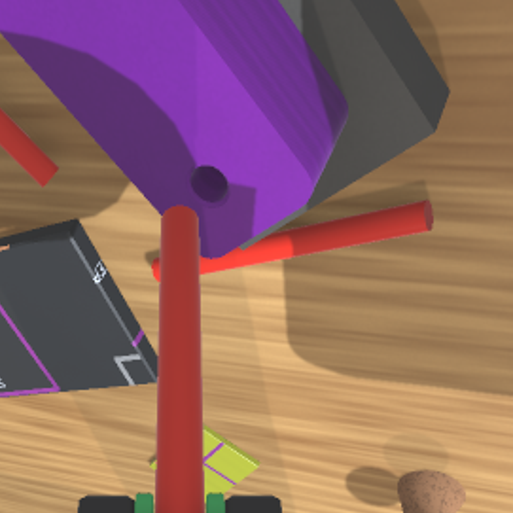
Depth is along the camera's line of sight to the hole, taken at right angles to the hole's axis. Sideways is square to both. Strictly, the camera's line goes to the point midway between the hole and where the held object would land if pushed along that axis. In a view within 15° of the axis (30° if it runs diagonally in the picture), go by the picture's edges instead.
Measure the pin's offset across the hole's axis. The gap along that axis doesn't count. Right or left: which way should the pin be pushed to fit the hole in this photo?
It should be pushed to the right.

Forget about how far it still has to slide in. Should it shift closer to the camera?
No

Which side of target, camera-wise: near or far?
Near.

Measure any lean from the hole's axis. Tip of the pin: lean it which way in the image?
Right
